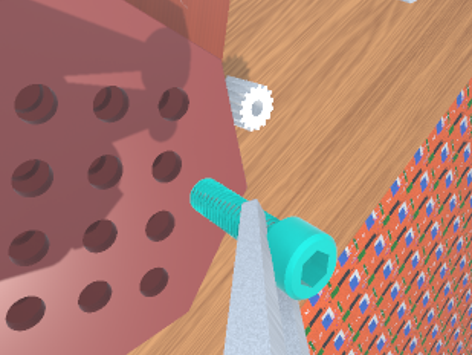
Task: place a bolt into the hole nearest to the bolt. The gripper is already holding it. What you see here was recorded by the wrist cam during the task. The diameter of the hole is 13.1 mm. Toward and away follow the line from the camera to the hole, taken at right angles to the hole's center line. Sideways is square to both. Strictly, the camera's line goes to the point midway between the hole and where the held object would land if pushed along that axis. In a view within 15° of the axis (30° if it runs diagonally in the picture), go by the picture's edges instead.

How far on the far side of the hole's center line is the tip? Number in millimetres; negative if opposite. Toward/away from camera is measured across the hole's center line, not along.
-2.8

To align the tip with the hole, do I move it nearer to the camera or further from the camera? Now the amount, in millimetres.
2.8 mm further
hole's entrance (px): [167, 166]
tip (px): [204, 194]
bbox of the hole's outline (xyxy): [151, 150, 181, 183]
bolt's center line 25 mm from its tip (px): [250, 225]
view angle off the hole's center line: 35 degrees
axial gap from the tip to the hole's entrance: 30.4 mm
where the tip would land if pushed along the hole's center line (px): [161, 165]
